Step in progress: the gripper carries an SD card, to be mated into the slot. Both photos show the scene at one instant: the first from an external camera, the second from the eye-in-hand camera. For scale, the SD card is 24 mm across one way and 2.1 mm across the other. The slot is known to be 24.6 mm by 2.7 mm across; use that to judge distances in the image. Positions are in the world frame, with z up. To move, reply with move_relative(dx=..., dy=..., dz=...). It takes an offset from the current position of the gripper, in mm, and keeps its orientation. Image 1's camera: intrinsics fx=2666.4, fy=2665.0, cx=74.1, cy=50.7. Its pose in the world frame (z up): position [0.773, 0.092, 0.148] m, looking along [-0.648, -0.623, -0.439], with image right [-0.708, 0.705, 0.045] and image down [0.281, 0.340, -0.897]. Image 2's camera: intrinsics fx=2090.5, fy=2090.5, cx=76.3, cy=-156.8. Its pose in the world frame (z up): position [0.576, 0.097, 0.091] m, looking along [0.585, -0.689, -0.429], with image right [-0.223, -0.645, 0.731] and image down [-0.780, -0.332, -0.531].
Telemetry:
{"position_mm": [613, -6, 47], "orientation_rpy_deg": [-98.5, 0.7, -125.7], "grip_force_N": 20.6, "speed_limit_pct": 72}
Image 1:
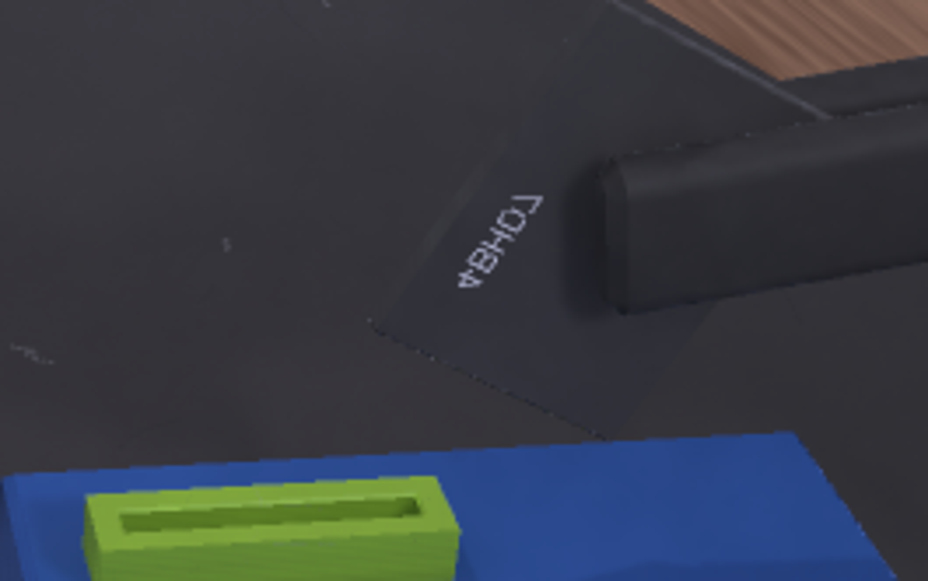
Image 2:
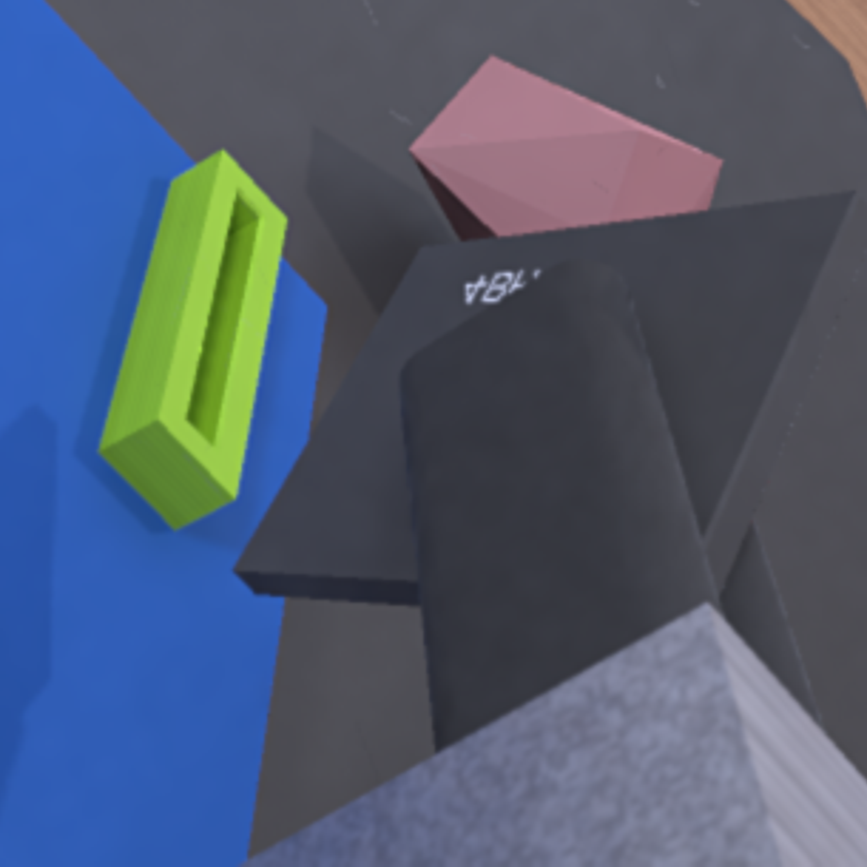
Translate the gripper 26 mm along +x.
move_relative(dx=26, dy=0, dz=0)
